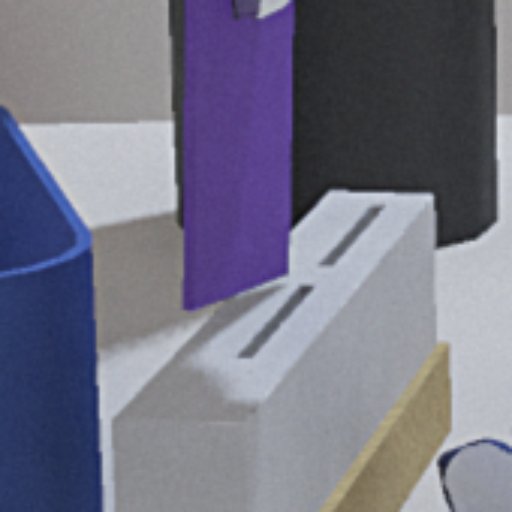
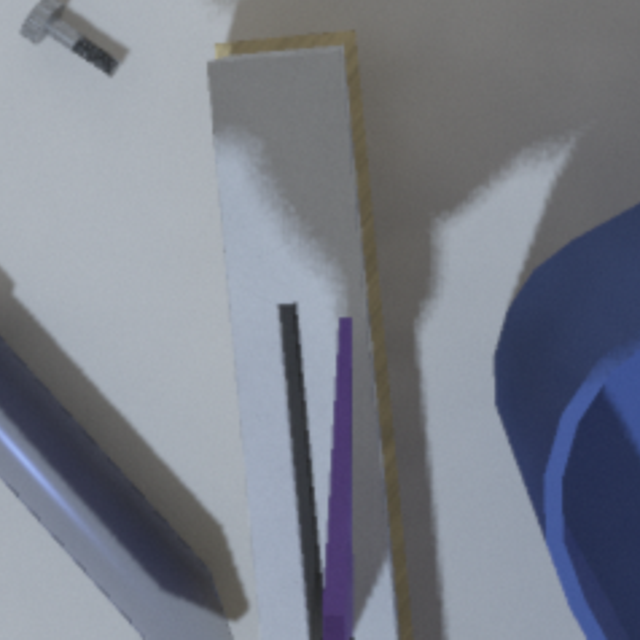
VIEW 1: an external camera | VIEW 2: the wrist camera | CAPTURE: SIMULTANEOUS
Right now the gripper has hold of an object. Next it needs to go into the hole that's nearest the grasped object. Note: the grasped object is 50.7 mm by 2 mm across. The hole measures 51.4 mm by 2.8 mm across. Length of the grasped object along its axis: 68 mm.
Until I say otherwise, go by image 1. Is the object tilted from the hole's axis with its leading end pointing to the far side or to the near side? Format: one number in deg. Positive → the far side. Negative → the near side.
-6
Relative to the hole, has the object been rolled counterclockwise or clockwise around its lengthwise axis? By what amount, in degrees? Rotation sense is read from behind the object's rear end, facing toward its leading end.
Clockwise, 5°
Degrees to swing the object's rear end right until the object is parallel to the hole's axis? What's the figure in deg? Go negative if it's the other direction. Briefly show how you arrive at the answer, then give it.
Leading end at [238, 292]
30 mm back along its center line: [240, 116]
If it were straight, that would be at [232, 119]
The difference has a component of 7.7 px right
At about 5.96 px/mm, that's 7.7 / 5.96 = 1.3 mm
Its rear end leans asin(1.3 / 30) = 2° that way, so its leading end points left
So: -2
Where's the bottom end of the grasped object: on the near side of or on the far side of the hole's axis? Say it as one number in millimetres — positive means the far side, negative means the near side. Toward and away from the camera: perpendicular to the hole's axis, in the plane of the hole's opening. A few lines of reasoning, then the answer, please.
Image 1: leading end at [238, 292], hole at [276, 319]
Image 2: leading end at [346, 482], hole at [303, 472]
Let g be the gap along the axis, d the offset away from image 1's camera, and s the offset to the right in image 1
s ≈ -6.4 mm
In image 1 it looks 4.8 mm out along the axis: 0.97 g + 0.25 d = 4.8
In image 2 it looks 0.6 mm out along the axis: 0.37 g + 0.84 d + 0.39 s = 0.6
Solving: g = 4.5 mm, d = 1.7 mm
So: 1.7
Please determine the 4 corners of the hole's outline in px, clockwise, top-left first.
[300, 283], [315, 284], [250, 358], [233, 357]
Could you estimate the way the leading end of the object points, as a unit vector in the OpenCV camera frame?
[-0.04, 0.98, 0.20]
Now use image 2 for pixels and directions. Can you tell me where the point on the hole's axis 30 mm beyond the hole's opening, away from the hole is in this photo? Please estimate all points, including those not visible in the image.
[292, 568]
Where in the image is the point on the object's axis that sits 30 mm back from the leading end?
[342, 611]
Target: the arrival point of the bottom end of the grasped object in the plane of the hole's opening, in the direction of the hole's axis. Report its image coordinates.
[346, 470]
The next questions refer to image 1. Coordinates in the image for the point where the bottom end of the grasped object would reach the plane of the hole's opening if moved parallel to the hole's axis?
[238, 318]
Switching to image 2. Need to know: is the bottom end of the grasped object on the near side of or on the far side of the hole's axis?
Near side
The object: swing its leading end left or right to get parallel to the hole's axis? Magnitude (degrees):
0°
